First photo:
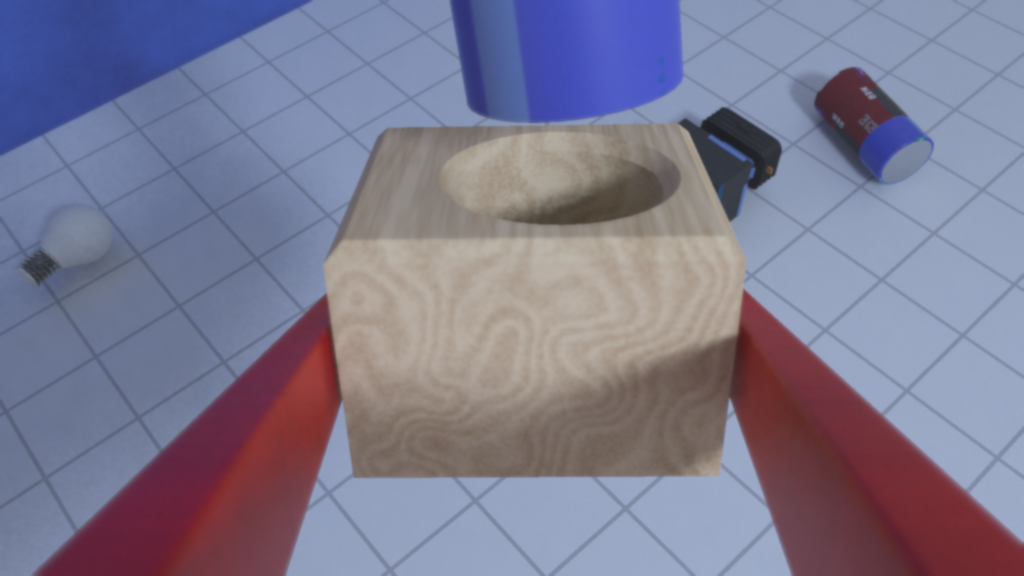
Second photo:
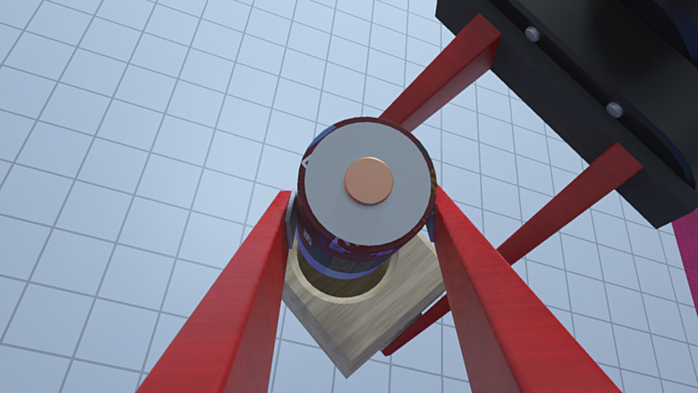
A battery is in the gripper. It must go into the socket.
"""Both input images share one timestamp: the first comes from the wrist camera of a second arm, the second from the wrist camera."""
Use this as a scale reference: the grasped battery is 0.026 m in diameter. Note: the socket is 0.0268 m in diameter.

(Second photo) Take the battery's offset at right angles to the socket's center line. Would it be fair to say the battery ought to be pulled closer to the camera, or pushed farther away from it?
pulled

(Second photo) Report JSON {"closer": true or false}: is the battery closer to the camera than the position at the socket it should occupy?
{"closer": false}

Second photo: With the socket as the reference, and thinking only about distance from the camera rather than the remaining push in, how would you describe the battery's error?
Further from the camera than the target

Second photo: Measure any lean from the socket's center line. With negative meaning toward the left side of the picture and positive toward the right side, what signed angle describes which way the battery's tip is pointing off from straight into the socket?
-4°

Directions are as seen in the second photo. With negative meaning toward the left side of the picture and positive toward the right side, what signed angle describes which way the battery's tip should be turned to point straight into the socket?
+4°

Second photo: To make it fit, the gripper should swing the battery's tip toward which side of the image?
Right

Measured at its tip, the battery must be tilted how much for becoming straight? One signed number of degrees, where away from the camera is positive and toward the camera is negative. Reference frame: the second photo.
-6°

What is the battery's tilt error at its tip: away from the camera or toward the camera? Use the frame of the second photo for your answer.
The tip is off by 6° away from the camera.
